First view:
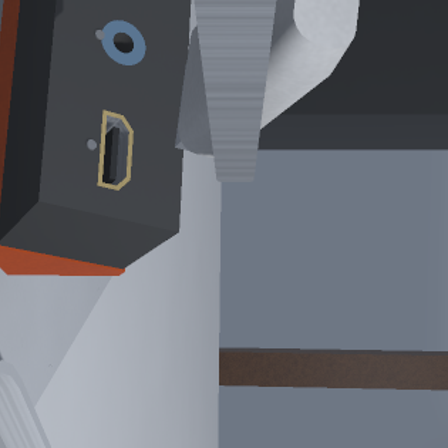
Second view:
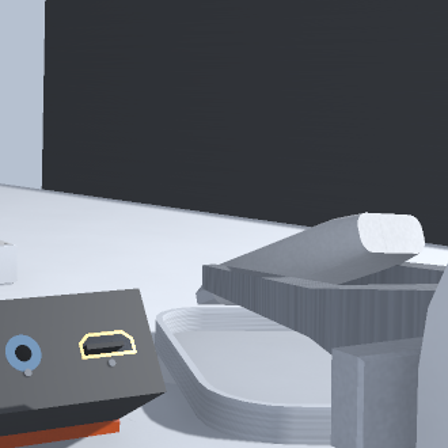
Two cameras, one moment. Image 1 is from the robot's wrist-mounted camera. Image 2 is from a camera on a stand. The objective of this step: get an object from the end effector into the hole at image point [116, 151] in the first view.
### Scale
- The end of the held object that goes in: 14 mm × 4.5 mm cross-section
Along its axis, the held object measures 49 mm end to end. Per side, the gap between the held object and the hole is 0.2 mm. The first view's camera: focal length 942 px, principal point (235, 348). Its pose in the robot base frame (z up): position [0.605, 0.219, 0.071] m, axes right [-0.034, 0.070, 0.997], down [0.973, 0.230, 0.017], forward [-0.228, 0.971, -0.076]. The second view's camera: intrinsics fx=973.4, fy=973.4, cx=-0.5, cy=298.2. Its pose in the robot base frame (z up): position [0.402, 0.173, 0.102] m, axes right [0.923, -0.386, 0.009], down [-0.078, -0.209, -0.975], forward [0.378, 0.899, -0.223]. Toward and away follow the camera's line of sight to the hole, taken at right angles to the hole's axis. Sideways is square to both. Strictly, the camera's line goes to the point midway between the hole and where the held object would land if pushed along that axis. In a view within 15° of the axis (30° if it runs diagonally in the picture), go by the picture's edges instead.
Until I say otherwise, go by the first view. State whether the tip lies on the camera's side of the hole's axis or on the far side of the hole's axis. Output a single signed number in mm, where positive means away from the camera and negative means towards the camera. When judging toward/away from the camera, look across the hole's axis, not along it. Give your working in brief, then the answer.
The first view: tip at (193, 109), hole at (116, 151)
The second view: tip at (218, 295), hole at (106, 344)
Let g be the gap along the axis, d the offset away from the first view's camera, and s the offset downward in the first view
s ≈ 3.7 mm
In the first view it looks 13.6 mm out along the axis: 0.52 g + 0.85 d - 0.02 s = 13.6
In the second view it looks 27.4 mm out along the axis: 0.53 g - 0.36 d + 0.77 s = 27.4
Solving: g = 40.4 mm, d = -8.7 mm
Answer: -8.7
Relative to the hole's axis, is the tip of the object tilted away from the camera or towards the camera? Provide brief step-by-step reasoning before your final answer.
Tip at (193, 109)
30 mm back along its center line: (264, 37)
If it were straight, that would be at (294, 19)
The difference has a component of 31.6 px towards the camera
At about 5.7 px/mm, that's 31.6 / 5.7 = 5.5 mm
Its tail end leans asin(5.5 / 30) = 11° that way, so its tip points away from the camera
Answer: away
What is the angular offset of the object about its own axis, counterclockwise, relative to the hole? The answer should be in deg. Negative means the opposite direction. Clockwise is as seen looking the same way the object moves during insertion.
-2
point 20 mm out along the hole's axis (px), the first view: (157, 111)
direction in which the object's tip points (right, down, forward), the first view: [-0.35, 0.08, 0.93]
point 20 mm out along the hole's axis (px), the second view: (141, 318)
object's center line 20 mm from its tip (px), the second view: (280, 273)
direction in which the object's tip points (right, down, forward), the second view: [-0.47, 0.23, 0.85]
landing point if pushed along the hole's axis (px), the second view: (139, 349)
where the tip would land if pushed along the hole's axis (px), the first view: (101, 191)
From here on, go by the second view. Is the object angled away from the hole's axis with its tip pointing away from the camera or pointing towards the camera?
towards
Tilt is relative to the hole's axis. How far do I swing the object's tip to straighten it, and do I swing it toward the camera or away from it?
3°, away from the camera
